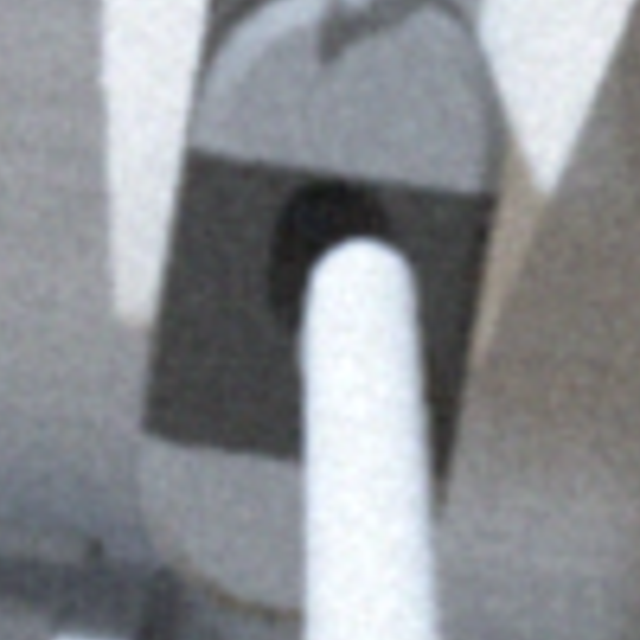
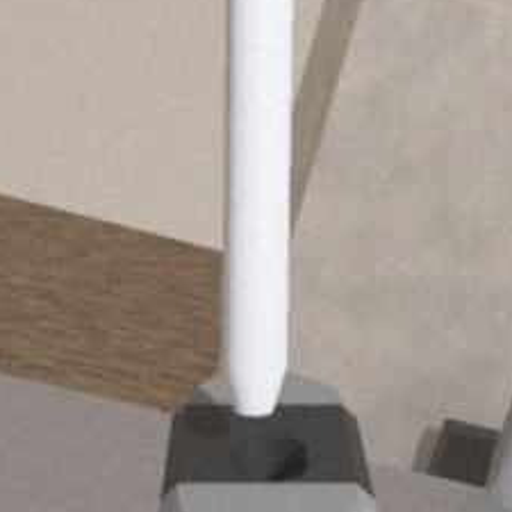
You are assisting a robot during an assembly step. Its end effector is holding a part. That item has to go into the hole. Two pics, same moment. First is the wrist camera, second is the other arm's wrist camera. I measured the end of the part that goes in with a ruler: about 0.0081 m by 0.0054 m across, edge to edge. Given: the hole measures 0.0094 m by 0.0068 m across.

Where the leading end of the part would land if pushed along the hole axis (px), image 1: (353, 264)
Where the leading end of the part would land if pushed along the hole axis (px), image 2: (252, 457)
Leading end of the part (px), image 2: (253, 408)
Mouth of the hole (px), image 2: (269, 457)
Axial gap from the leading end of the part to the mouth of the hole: 4.5 mm
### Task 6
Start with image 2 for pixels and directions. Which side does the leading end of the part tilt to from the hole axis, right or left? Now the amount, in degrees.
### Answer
0 degrees
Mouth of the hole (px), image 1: (328, 261)
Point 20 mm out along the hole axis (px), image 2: (271, 232)
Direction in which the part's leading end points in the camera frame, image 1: [-0.01, -0.36, 0.93]
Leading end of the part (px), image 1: (358, 284)
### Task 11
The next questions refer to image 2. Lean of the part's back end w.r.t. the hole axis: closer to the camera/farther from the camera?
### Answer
Farther
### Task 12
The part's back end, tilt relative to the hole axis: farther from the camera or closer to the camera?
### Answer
Farther
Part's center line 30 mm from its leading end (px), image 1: (369, 541)
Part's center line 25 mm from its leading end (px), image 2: (257, 113)
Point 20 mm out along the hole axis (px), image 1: (347, 357)
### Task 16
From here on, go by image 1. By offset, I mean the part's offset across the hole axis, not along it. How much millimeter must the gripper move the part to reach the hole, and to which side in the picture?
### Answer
1.4 mm to the left
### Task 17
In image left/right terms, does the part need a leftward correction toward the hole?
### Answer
Yes
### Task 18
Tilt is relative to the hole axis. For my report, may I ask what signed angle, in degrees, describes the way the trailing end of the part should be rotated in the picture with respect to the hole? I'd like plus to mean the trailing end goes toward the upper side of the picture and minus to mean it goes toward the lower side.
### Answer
+9°
